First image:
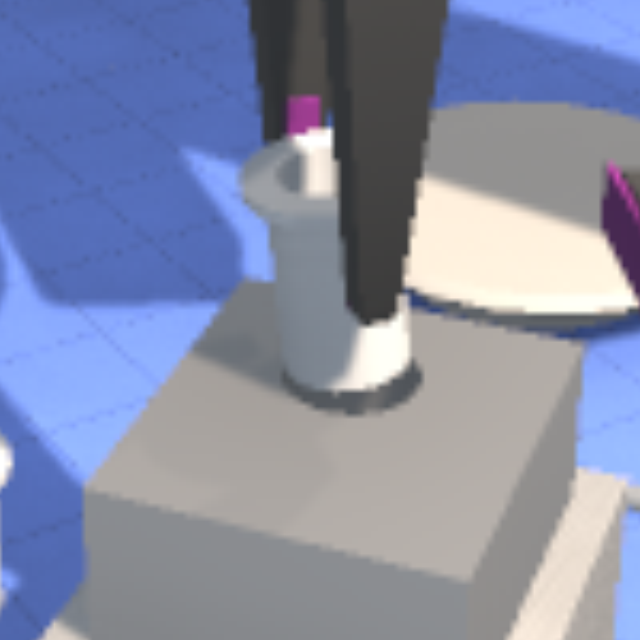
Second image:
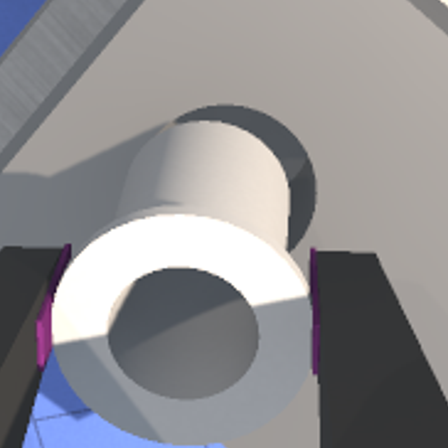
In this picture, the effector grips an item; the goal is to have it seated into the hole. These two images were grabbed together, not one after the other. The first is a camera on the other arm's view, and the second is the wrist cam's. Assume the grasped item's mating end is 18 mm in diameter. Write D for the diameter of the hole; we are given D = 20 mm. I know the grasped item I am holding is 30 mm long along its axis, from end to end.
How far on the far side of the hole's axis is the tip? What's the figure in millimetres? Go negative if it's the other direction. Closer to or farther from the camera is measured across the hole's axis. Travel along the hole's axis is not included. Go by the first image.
+1.9
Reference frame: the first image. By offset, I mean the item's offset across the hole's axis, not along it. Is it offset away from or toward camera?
Away
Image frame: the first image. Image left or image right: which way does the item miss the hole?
Image left
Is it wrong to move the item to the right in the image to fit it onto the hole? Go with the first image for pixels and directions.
No
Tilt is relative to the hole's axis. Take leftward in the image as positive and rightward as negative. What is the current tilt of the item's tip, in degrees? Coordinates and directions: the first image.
-6°
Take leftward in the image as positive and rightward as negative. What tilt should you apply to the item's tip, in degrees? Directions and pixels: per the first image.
6°
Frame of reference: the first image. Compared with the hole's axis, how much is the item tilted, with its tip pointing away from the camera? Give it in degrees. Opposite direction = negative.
+1
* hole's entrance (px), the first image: (351, 375)
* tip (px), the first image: (346, 356)
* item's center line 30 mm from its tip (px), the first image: (327, 172)
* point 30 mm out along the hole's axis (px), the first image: (355, 190)
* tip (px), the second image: (206, 198)
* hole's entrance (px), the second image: (226, 192)
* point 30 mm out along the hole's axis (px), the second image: (215, 295)
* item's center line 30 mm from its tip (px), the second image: (183, 333)
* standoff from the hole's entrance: 2.0 mm
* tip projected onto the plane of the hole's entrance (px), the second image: (207, 192)
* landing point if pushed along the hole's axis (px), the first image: (346, 367)
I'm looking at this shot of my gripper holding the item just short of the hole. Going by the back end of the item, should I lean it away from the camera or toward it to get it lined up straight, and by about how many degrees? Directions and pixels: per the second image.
Toward the camera, 6°
